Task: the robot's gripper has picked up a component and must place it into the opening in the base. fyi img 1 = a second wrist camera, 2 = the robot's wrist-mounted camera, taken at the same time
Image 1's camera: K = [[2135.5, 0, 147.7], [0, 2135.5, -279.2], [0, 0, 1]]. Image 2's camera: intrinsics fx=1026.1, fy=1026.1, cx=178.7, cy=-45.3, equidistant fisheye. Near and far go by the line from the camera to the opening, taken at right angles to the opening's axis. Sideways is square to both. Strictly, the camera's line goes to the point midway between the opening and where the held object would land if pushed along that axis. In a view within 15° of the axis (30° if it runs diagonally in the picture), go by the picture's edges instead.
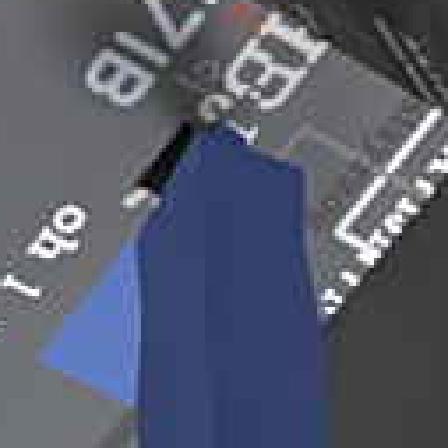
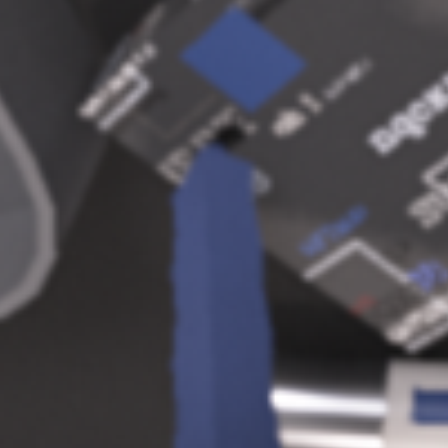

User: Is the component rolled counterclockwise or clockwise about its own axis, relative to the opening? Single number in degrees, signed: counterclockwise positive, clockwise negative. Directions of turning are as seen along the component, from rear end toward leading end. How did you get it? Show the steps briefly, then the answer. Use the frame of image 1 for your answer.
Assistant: Across its leading end, its midline runs from (207, 132) to (222, 137)
Matched to the opening, that would run from (208, 131) to (221, 139)
So it's rolled about 14° counterclockwise
=> 14
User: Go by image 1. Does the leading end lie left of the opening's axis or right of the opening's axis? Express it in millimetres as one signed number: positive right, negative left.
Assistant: 3.0
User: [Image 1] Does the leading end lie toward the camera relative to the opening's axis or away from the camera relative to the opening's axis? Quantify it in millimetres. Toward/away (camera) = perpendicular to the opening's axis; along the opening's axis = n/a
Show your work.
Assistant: Image 1: leading end at (214, 135), opening at (178, 163)
Image 2: leading end at (210, 148), opening at (228, 138)
Let g be the gap along the axis, d the offset away from image 1's camera, and s the offset to the right in image 1
s ≈ 3.0 mm
In image 1 it looks -0.7 mm out along the axis: 0.59 g + 0.8 d - 0.01 s = -0.7
In image 2 it looks 2.1 mm out along the axis: 0.65 g - 0.64 d + 0.41 s = 2.1
Solving: g = 0.3 mm, d = -1.1 mm
=> toward, 1.1 mm
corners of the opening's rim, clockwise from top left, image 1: (185, 124), (218, 143), (171, 201), (138, 183)
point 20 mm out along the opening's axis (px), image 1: (264, 354)
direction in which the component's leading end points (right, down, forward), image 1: [-0.01, -0.43, 0.90]
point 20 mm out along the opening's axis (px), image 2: (197, 238)
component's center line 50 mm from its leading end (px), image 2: (225, 436)
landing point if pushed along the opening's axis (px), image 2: (211, 147)
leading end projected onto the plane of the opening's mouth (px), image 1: (213, 132)
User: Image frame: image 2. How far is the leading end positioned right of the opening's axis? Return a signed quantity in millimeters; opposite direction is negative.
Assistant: -1.9
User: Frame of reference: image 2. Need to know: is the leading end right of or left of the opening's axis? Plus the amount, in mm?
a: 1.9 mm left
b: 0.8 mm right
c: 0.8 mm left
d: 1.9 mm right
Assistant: a
